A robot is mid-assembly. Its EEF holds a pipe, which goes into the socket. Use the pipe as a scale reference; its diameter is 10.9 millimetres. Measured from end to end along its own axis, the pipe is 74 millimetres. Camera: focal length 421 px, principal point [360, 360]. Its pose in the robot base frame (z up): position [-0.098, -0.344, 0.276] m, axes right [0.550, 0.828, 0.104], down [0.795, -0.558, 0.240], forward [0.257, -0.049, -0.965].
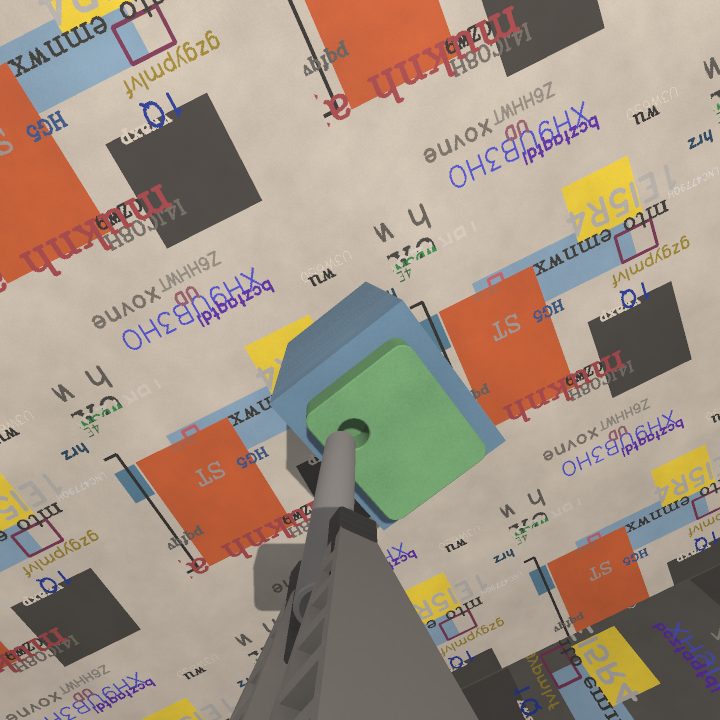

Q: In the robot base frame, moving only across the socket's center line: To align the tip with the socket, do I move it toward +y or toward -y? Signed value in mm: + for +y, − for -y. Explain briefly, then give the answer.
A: Move to the right ≈ 5.3 mm, along [0.42, 0.91, 0.00]
Move away from the viewer ≈ -0.7 mm, along [0.91, -0.42, 0.00]
y: 5.3 × 0.91 + -0.7 × -0.42 = 5.1 mm
So: 5.1
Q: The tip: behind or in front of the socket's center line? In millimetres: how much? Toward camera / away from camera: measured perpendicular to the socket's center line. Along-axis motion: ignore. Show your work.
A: Tip at [340, 445], socket at [353, 434]
Gap along the axis ≈ 5.4 mm
Pushed straight in, it lands at [339, 438]
Its miss has a component of 1.7 px away from the viewer
Scale that way ≈ 2.51 px/mm
Offset = 1.7 / 2.51 = 0.7 mm
So: Behind, 0.7 mm
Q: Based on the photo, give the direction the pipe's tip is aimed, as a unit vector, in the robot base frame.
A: [0.08, 0.07, -0.99]
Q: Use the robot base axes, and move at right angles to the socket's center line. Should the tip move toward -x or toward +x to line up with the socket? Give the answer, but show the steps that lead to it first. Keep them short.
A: Move to the right ≈ 5.3 mm, along [0.42, 0.91, 0.00]
Move away from the viewer ≈ -0.7 mm, along [0.91, -0.42, 0.00]
x: 5.3 × 0.42 + -0.7 × 0.91 = 1.6 mm
So: +x
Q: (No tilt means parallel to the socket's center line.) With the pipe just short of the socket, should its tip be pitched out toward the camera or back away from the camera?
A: Out toward the camera
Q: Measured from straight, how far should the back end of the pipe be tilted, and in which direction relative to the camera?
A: 3°, away from the camera
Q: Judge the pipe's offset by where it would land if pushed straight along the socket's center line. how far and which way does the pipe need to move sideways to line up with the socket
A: 5.3 mm right
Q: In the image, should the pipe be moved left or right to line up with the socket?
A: Right
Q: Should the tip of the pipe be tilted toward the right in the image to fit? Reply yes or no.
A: no
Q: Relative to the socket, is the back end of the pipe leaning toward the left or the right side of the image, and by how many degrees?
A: Toward the left side, 6 degrees
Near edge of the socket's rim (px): [351, 419]
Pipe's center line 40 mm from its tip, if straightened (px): [349, 511]
